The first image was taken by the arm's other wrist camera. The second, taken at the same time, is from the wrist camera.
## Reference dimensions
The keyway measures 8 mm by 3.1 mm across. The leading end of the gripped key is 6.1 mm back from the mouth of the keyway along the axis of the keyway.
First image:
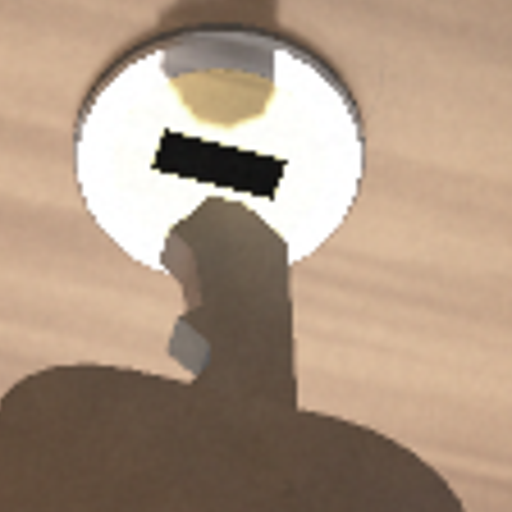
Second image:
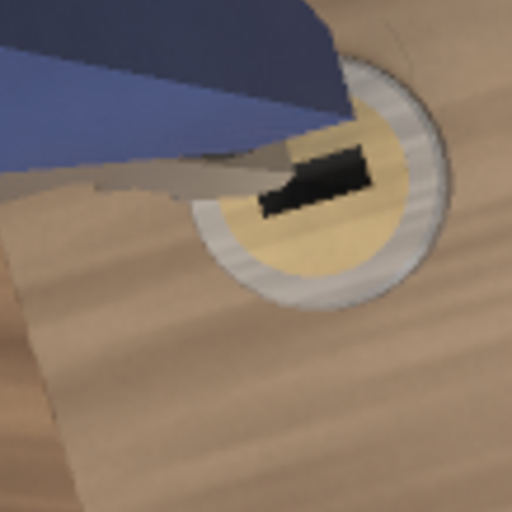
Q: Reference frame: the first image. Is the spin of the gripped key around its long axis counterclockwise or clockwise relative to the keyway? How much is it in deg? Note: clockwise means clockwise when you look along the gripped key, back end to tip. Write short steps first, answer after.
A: Across its tip, its midline runs from [203, 210] to [238, 219]
Matched to the keyway, that would run from [203, 210] to [238, 219]
So it's rolled about 0°
So: 0°
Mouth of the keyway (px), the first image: [219, 164]
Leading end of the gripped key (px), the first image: [220, 214]
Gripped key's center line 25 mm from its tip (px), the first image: [225, 478]
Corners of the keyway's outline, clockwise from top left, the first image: [163, 127], [288, 159], [273, 200], [149, 169]
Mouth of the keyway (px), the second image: [312, 181]
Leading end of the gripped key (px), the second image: [262, 174]
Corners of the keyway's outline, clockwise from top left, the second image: [251, 176], [361, 144], [374, 186], [264, 218]
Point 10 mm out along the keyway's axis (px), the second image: [229, 174]
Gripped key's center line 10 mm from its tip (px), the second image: [171, 165]
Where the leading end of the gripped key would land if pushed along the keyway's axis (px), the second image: [311, 178]
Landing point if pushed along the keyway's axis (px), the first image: [220, 161]

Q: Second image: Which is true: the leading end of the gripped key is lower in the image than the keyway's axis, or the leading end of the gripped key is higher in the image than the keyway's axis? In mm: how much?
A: Higher, 0.2 mm
